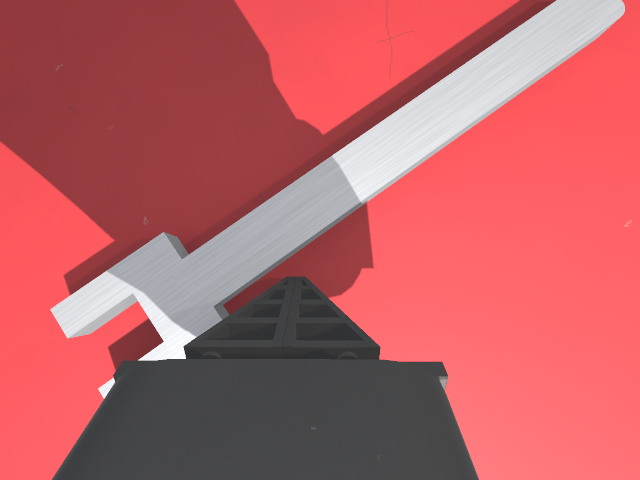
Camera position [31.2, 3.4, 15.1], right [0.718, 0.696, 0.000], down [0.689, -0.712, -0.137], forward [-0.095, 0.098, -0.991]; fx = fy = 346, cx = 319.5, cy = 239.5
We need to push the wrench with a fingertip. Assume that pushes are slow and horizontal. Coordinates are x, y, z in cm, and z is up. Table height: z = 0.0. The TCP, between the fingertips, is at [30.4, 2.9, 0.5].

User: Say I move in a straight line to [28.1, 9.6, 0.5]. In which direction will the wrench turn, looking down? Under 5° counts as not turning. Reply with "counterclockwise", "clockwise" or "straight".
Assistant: straight

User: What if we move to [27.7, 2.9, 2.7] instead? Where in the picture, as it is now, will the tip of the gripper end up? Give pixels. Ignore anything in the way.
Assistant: [240, 230]

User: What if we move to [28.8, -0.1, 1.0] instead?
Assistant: [216, 307]

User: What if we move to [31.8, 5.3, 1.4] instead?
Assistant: [364, 262]
